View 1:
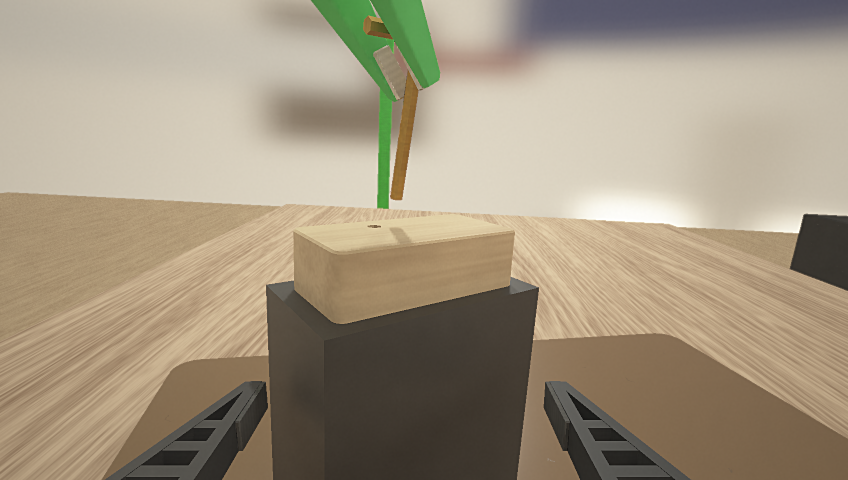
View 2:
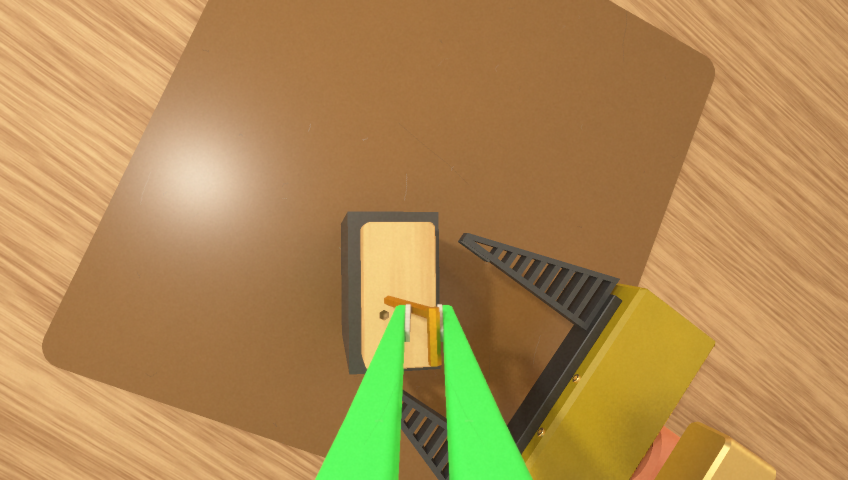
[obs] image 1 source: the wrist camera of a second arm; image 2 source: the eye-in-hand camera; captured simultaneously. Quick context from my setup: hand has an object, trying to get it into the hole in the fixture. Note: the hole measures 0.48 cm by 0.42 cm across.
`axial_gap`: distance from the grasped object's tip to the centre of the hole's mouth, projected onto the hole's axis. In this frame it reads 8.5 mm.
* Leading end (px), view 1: (396, 198)
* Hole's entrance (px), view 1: (374, 226)
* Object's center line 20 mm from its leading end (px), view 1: (405, 135)
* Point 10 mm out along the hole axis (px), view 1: (374, 194)
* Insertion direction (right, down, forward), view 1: [-0.05, 0.97, 0.23]
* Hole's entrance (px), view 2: (384, 315)
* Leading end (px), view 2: (388, 300)
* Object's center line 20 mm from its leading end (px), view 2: (404, 305)
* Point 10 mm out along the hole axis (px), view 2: (386, 318)
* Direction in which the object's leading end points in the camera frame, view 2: [-0.38, 0.02, 0.92]
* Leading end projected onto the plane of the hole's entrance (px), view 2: (385, 298)
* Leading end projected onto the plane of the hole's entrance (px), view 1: (395, 225)
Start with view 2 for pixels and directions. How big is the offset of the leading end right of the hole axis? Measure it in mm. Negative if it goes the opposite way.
0.7
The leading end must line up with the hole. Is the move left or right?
Left
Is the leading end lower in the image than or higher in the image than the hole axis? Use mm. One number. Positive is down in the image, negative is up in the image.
-7.3
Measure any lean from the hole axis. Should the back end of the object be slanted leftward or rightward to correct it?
It should be slanted leftward.
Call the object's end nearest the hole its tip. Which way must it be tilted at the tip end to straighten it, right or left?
right
